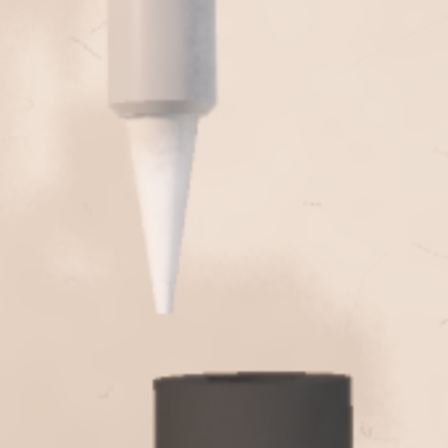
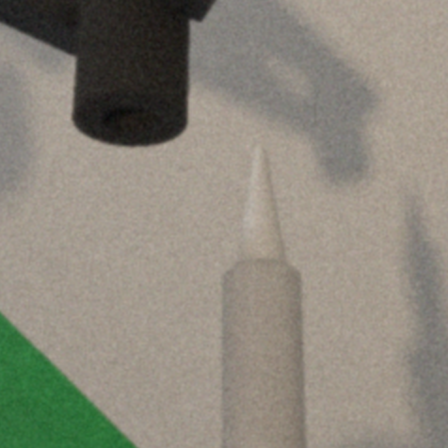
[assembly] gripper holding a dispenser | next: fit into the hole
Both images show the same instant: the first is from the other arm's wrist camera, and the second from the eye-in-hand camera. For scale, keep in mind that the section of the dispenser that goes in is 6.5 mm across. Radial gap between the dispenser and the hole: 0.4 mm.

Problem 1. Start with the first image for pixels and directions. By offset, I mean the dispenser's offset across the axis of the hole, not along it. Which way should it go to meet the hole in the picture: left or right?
Right
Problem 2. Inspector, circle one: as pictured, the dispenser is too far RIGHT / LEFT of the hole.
Left
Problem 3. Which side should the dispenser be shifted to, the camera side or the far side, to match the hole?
The camera side, 15.7 mm.
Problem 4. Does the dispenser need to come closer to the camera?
Yes.
